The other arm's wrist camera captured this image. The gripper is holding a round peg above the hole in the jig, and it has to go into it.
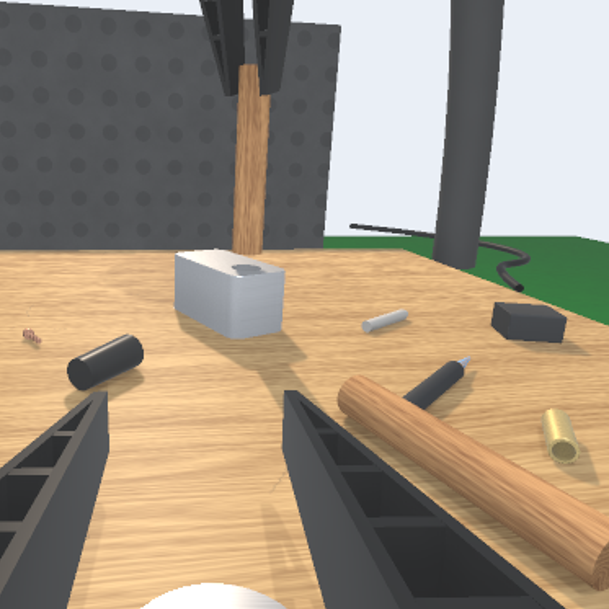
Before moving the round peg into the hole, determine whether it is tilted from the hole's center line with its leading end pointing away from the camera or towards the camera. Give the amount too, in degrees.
0.0°

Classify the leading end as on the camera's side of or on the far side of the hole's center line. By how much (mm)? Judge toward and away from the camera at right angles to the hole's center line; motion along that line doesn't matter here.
Hard to tell from this view: somewhere between 7 mm to the camera's side and 12 mm to the far side. I'd look again from closer, or from another side.
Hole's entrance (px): (246, 267)
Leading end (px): (247, 252)
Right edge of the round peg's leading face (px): (261, 253)
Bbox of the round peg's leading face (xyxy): [232, 249, 261, 255]
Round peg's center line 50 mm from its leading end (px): (251, 164)
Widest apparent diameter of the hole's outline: 30 px
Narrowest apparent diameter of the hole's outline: 6 px
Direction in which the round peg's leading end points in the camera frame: [-0.03, 0.96, 0.26]
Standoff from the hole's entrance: 9 mm
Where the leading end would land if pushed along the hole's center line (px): (246, 267)
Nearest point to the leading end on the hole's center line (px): (246, 252)
